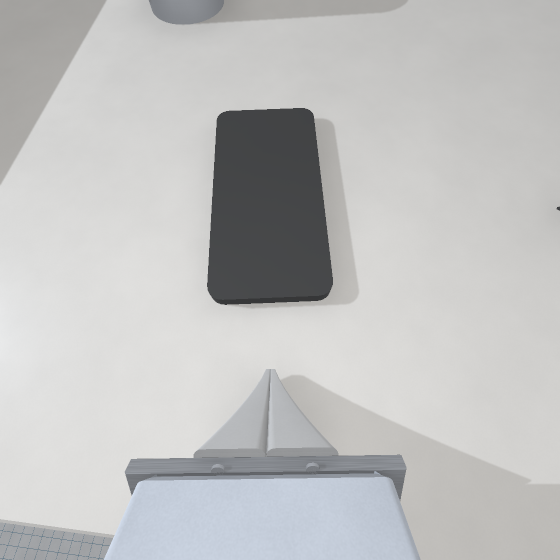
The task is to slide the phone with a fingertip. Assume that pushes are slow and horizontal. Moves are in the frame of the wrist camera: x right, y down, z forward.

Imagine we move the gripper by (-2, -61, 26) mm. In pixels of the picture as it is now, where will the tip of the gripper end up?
(269, 268)

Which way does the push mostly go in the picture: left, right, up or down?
up

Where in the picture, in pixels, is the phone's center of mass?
(267, 194)

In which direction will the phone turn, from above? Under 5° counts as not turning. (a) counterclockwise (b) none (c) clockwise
b

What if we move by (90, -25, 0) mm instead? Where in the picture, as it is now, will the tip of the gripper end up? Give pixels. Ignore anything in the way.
(428, 330)

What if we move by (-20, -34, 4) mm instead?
(237, 313)

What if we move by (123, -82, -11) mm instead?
(502, 225)

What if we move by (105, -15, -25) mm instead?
(486, 360)
